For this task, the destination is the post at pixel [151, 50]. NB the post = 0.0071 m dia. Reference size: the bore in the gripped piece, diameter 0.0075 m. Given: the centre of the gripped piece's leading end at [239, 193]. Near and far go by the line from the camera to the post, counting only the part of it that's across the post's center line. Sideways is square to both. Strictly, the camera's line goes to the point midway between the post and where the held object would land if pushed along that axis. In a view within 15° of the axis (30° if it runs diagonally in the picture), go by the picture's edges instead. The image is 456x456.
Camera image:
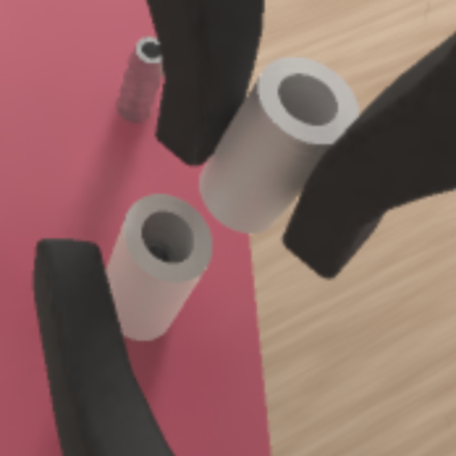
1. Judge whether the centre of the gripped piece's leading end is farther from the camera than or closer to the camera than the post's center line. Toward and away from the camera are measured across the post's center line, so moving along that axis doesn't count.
closer
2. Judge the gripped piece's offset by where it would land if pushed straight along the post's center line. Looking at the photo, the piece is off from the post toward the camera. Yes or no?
Yes
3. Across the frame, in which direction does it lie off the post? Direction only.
right
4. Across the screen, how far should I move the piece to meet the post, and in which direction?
21.5 mm to the left
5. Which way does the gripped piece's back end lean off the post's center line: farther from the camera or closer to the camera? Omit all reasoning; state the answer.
farther
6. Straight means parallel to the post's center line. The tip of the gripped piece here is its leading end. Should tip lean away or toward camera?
away
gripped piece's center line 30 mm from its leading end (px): [303, 105]
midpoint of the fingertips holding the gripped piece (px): [256, 183]
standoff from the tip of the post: 2.0 mm
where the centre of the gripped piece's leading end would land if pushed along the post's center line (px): [236, 198]
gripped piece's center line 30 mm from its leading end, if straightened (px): [292, 105]
